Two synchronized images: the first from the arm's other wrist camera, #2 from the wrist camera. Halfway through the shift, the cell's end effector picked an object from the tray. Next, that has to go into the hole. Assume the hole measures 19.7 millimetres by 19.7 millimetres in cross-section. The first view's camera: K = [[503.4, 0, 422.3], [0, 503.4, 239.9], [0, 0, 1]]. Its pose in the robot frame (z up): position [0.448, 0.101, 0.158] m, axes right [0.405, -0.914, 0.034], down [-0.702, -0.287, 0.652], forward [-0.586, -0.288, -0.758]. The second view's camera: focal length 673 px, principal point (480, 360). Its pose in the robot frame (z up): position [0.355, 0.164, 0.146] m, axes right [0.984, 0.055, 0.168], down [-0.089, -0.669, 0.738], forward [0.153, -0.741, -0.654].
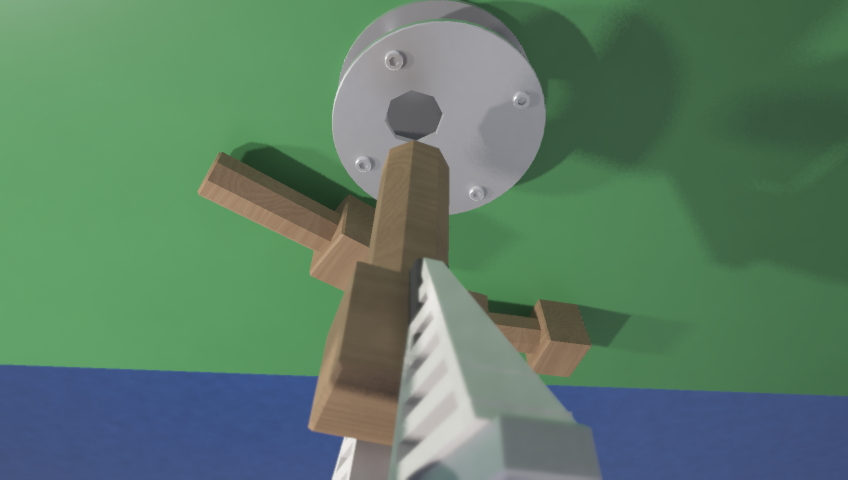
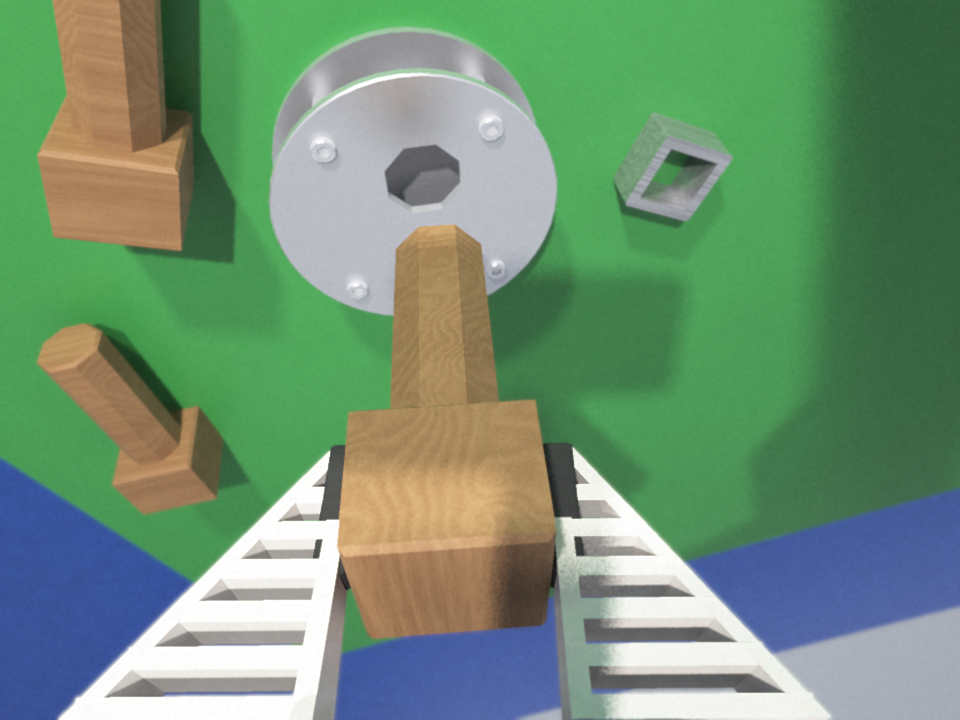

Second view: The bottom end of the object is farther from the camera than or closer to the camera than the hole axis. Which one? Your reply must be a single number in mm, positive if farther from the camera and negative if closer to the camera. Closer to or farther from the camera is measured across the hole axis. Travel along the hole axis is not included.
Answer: -0.1
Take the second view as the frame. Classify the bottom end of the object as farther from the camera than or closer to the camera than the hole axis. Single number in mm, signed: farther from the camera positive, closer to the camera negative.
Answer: -0.1
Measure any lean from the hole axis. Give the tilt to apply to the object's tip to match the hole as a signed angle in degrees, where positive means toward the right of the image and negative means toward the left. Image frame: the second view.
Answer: -5.5°
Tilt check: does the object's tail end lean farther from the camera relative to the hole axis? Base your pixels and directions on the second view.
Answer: No
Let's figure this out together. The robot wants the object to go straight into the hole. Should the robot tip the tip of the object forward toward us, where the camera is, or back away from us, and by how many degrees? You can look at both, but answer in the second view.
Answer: Forward toward us, 3.2 degrees.
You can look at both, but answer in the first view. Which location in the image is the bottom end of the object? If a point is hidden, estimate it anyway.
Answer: (416, 166)
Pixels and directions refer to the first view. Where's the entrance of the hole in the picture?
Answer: (414, 118)
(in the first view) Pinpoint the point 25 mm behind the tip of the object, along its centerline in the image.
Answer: (411, 221)
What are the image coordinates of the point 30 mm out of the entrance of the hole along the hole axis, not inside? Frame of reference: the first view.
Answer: (416, 163)
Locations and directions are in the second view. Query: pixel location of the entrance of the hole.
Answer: (424, 180)
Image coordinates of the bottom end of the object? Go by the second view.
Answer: (439, 257)
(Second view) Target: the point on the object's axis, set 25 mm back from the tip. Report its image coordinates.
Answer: (442, 332)
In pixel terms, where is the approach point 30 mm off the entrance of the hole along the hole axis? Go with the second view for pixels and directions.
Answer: (438, 252)
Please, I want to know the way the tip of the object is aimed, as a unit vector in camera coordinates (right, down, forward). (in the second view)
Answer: [-0.07, -0.72, 0.69]
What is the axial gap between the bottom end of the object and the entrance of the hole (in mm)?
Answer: 31.9
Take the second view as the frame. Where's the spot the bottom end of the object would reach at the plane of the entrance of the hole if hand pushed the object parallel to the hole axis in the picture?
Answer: (423, 179)
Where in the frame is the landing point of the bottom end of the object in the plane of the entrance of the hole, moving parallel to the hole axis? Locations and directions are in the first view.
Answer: (413, 118)
